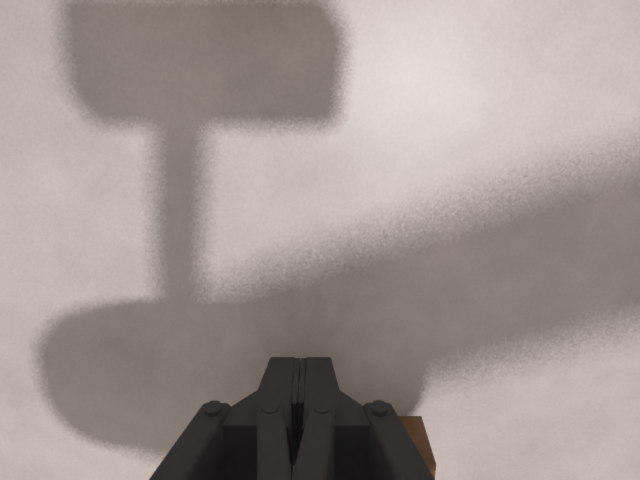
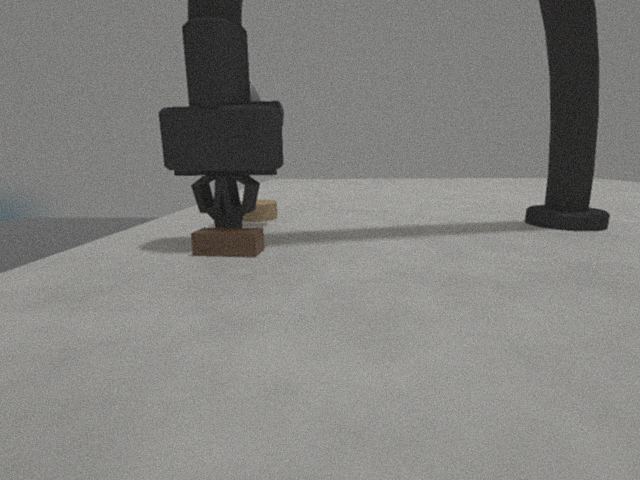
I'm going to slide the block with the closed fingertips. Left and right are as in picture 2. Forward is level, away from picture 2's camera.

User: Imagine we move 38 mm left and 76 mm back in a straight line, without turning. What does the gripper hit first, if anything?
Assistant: The block
